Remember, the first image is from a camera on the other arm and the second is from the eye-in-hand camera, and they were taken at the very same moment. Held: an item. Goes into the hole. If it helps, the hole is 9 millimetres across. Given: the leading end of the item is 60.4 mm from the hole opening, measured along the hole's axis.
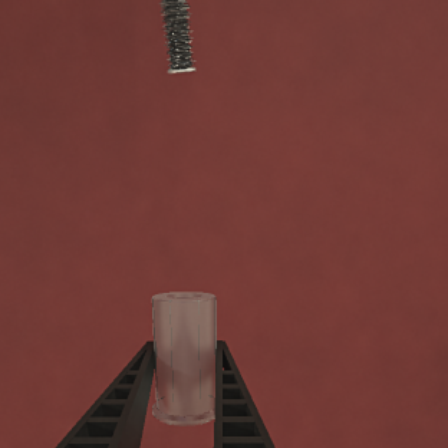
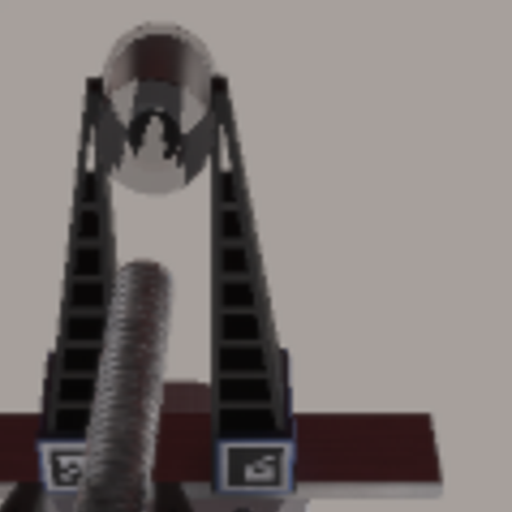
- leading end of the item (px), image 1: (182, 72)
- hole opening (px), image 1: (184, 295)
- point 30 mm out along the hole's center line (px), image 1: (181, 193)
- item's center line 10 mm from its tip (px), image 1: (176, 25)
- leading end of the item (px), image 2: (145, 281)
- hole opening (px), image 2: (153, 138)
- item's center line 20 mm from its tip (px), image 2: (128, 394)
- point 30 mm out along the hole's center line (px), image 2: (146, 194)
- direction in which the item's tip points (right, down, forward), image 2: [0.08, -0.79, 0.61]
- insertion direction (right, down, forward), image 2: [0.01, -0.53, 0.84]
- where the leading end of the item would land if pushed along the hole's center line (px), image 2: (160, 148)
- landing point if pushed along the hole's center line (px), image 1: (187, 296)
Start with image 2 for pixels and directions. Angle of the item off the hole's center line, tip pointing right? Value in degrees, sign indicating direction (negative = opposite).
2
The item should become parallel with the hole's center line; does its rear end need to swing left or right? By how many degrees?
2° right
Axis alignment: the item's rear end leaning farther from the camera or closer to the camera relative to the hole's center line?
farther
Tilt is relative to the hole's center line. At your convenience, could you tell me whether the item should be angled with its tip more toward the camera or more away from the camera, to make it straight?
Away
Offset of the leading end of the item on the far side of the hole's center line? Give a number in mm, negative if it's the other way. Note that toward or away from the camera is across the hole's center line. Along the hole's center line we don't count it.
1.6
